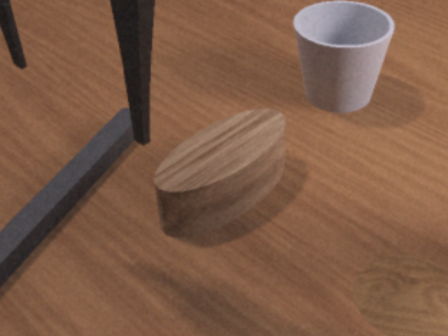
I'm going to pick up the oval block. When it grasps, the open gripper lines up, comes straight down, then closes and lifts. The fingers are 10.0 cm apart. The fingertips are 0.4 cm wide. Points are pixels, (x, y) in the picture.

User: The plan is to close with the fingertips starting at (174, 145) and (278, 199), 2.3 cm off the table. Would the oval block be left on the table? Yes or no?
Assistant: No
